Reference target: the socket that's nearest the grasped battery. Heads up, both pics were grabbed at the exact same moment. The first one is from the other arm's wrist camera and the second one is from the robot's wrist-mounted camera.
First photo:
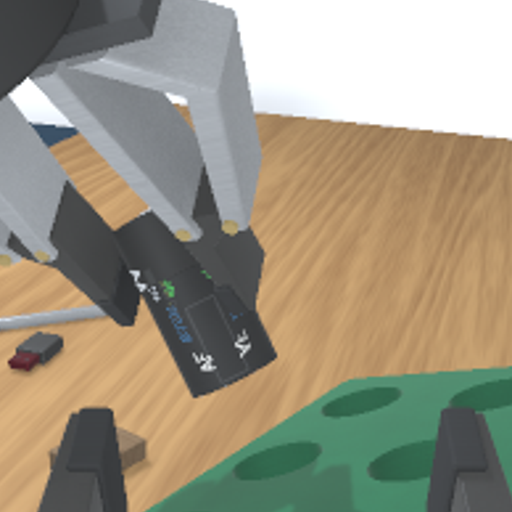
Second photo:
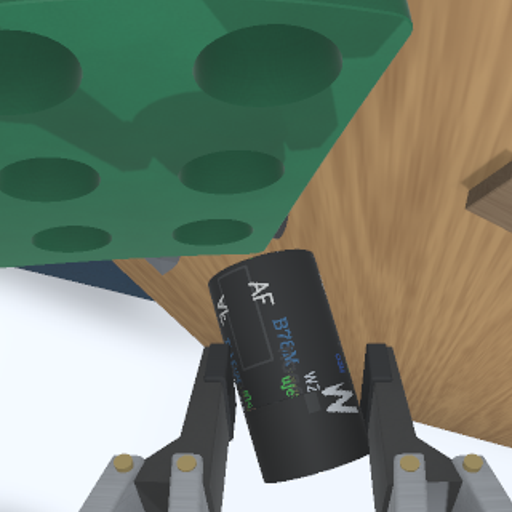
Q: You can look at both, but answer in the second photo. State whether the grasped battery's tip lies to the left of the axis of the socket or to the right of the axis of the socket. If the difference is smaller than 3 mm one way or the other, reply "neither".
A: Right
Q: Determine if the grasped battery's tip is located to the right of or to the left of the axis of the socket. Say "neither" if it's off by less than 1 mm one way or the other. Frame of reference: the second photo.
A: Right
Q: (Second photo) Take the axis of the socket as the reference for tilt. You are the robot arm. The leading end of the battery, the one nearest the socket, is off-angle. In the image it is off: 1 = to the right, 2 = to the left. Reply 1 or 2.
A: 2
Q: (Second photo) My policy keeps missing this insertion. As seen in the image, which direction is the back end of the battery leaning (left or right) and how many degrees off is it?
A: Right, 11 degrees
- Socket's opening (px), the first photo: (277, 460)
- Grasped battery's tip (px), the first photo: (235, 377)
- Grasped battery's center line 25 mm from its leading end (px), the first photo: (203, 311)
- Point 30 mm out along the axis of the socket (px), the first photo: (254, 380)
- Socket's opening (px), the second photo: (231, 174)
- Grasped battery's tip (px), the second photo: (260, 269)
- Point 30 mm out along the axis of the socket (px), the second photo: (237, 264)
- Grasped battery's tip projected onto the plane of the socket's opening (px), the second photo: (253, 171)
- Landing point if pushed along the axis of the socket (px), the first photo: (260, 462)
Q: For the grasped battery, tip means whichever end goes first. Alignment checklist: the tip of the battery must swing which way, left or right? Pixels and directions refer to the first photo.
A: left
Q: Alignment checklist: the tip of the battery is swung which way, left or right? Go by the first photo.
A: right
